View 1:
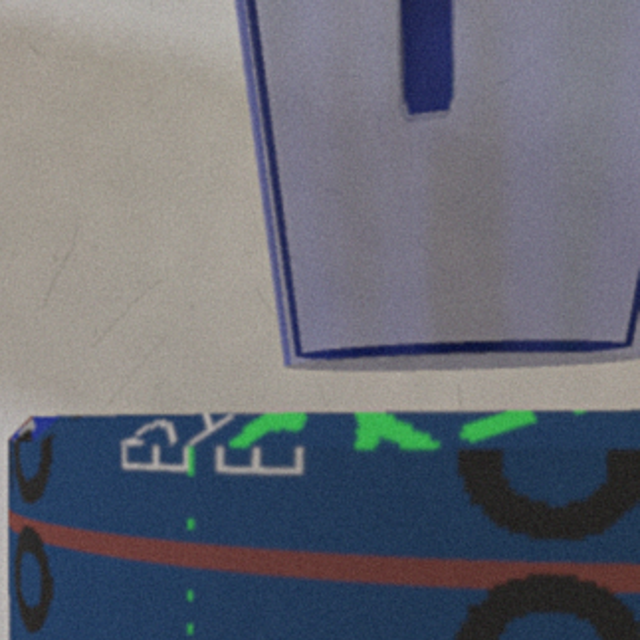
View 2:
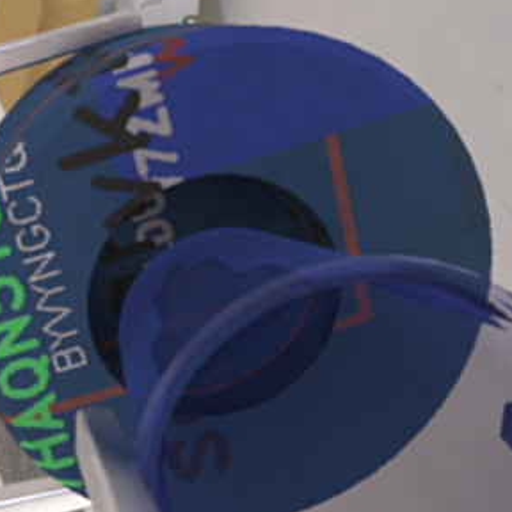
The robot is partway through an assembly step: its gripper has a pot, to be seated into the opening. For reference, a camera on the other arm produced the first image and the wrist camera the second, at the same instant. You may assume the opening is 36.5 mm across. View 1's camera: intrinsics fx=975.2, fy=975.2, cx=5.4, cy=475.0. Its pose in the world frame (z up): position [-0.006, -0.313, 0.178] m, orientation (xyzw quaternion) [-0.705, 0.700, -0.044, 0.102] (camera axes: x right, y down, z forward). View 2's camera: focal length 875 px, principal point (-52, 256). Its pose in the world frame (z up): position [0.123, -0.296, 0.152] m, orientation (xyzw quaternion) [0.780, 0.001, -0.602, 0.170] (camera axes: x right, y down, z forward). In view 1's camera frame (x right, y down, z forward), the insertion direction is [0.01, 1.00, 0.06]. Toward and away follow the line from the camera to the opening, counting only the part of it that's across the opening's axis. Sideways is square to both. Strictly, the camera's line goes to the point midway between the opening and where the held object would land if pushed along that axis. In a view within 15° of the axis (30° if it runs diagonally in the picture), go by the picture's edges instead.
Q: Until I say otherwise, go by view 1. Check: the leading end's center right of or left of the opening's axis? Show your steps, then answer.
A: Leading end at (452, 363), opening at (418, 413)
Gap along the axis ≈ 4.5 mm
Pushed straight in, it lands at (451, 413)
Its miss has a component of 33.1 px right
Scale that way ≈ 12.19 px/mm
Offset = 33.1 / 12.19 = 2.7 mm
Answer: Right

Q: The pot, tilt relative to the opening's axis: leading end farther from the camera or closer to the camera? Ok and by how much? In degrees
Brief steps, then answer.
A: Leading end at (452, 363)
30 mm back along its center line: (459, 17)
If it were straight, that would be at (459, 17)
The difference has a component of 0.3 px closer to the camera
At about 4.31 px/mm, that's 0.3 / 4.31 = 0.1 mm
Its back end leans asin(0.1 / 30) = 0° that way
Answer: 0 degrees

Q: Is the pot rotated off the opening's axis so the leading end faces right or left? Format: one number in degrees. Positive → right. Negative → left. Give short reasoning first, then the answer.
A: Leading end at (452, 363)
30 mm back along its center line: (459, 17)
If it were straight, that would be at (459, 17)
The difference has a component of 0.1 px right
At about 12.79 px/mm, that's 0.1 / 12.79 = 0.0 mm
Its back end leans asin(0.0 / 30) = 0° that way
Answer: 0
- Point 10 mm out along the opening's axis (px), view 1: (420, 301)
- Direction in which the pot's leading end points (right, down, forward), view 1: [0.01, 1.00, 0.06]
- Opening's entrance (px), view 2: (214, 300)
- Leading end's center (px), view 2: (222, 329)
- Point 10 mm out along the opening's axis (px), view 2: (238, 324)
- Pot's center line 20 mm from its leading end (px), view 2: (277, 388)
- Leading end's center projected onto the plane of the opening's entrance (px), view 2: (212, 318)
